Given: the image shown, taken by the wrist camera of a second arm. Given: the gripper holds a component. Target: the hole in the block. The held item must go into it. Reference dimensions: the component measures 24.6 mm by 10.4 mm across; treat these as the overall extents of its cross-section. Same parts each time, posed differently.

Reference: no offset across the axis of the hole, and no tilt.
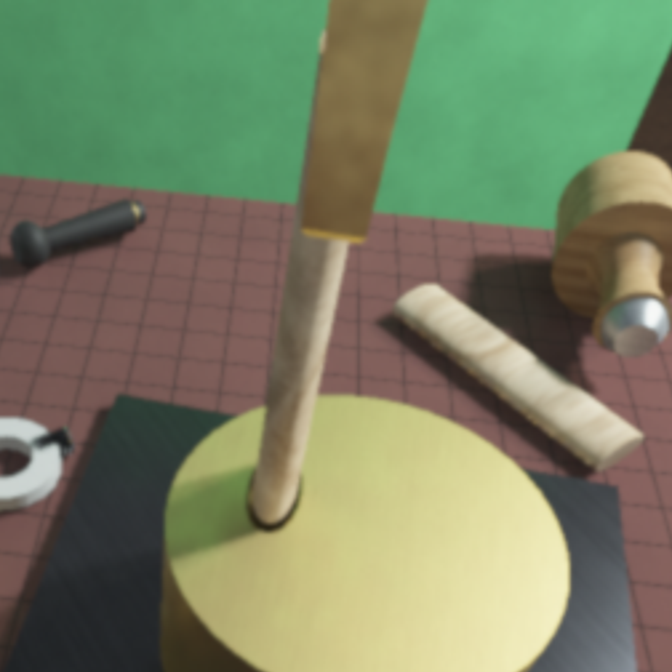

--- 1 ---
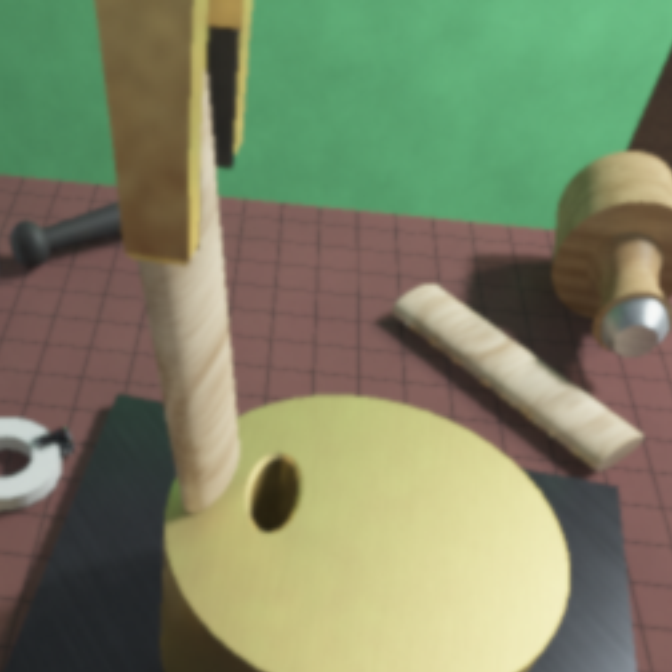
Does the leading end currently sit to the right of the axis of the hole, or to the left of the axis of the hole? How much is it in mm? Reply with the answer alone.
left, 16.0 mm

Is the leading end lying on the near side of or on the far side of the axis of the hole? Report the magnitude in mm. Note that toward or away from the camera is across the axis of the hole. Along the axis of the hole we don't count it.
far side, 1.0 mm

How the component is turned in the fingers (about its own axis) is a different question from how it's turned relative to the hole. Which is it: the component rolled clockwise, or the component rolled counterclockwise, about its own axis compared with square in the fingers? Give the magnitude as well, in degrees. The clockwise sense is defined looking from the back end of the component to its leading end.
clockwise, 12.5°
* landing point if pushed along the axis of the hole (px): (210, 480)

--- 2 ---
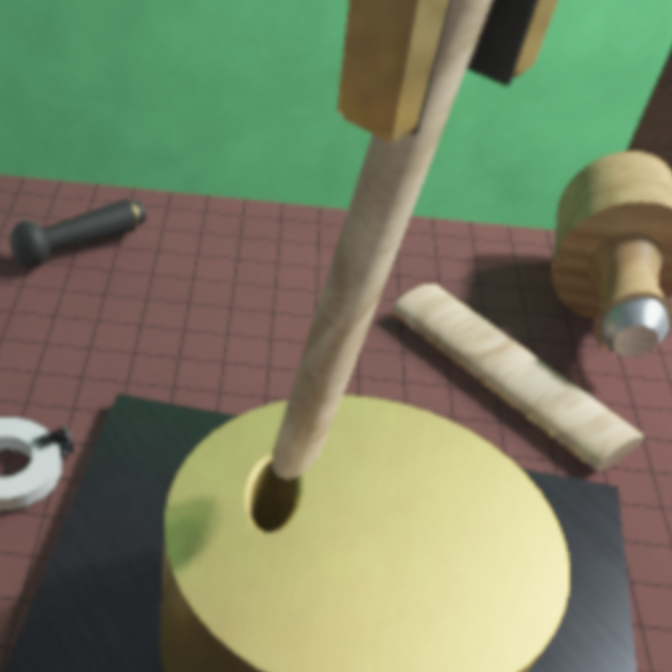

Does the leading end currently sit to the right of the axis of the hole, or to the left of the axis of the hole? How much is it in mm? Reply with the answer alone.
right, 3.6 mm

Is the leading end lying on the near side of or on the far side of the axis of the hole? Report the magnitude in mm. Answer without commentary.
near side, 2.6 mm

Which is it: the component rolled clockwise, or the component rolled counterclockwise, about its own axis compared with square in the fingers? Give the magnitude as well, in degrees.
counterclockwise, 22.3°
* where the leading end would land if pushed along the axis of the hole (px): (287, 501)

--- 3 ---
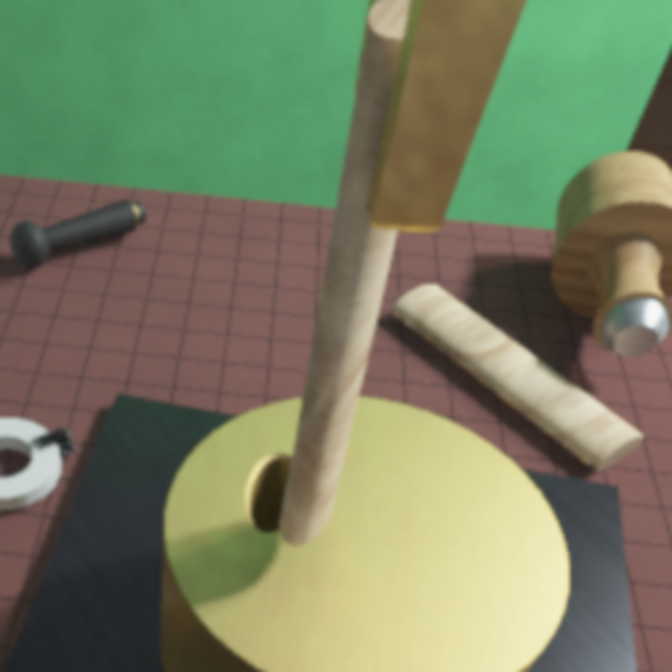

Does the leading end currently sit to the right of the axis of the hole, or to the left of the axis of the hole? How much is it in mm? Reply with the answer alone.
right, 8.5 mm

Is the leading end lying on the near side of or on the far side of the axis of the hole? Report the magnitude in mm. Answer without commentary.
near side, 12.6 mm

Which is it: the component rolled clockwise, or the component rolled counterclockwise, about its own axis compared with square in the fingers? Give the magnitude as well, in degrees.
clockwise, 20.4°
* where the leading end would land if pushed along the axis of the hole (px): (301, 536)

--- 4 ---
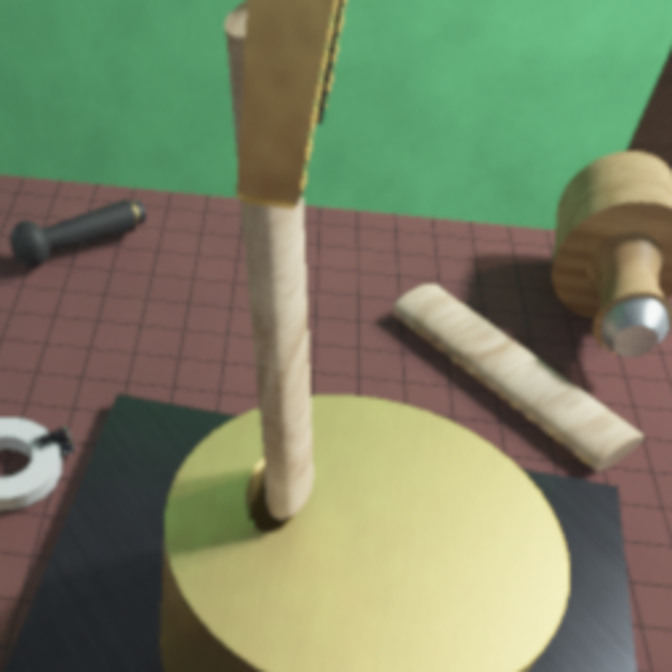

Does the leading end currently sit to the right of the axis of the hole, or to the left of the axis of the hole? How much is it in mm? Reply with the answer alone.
right, 3.5 mm

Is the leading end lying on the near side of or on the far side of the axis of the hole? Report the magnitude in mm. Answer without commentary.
0.0 mm

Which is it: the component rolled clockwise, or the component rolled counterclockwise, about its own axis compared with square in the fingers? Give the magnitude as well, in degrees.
clockwise, 1.0°
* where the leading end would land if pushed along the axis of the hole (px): (288, 494)

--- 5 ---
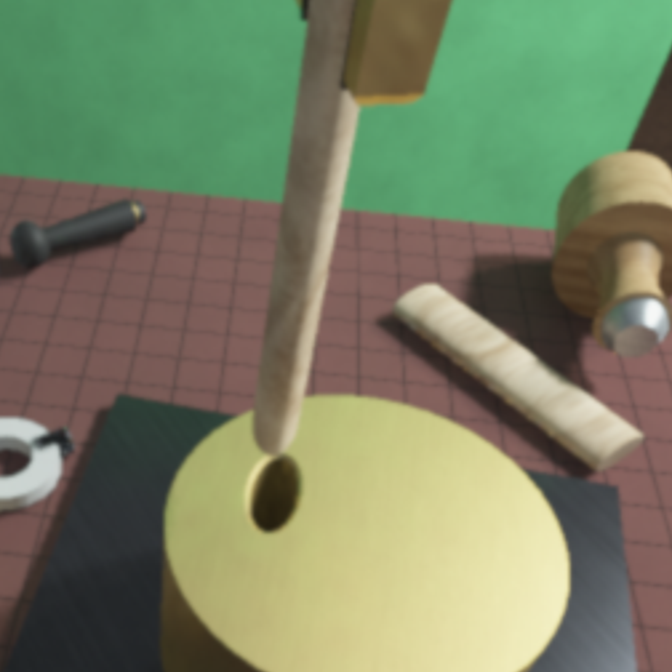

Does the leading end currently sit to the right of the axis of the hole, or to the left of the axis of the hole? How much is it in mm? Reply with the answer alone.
left, 2.7 mm

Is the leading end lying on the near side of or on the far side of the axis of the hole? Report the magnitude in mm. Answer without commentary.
far side, 1.4 mm
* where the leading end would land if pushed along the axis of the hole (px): (264, 485)

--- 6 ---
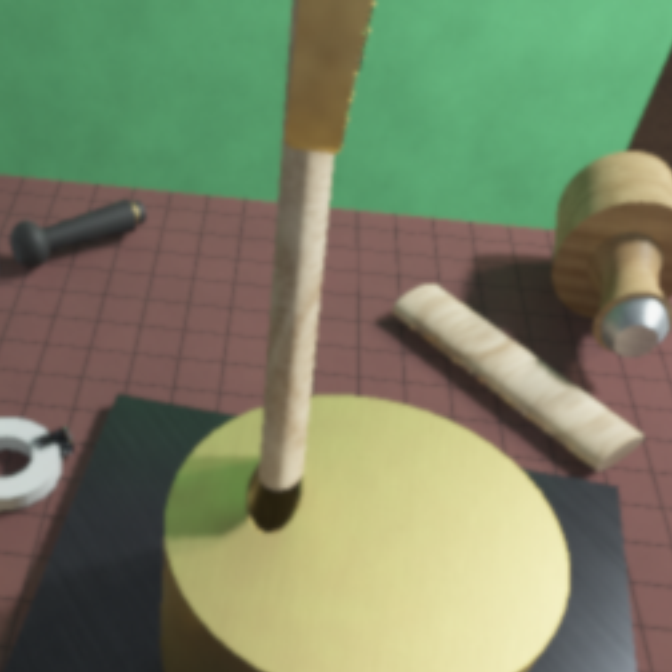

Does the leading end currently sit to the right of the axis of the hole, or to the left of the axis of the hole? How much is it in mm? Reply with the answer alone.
right, 0.6 mm

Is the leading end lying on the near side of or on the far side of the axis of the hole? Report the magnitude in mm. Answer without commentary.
far side, 2.2 mm

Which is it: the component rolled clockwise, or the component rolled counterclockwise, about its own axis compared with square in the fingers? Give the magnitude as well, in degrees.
counterclockwise, 1.3°
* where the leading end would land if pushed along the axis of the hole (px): (277, 485)

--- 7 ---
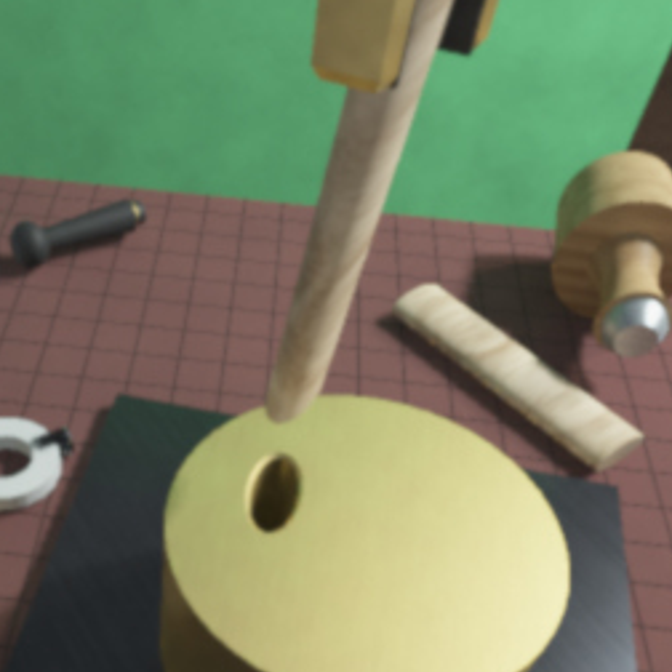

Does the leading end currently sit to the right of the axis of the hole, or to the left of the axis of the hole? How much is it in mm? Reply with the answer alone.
right, 0.5 mm

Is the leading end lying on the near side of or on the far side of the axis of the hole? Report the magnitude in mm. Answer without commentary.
far side, 9.7 mm

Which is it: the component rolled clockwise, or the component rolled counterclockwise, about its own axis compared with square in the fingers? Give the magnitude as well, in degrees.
counterclockwise, 8.8°
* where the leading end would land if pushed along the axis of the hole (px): (281, 464)
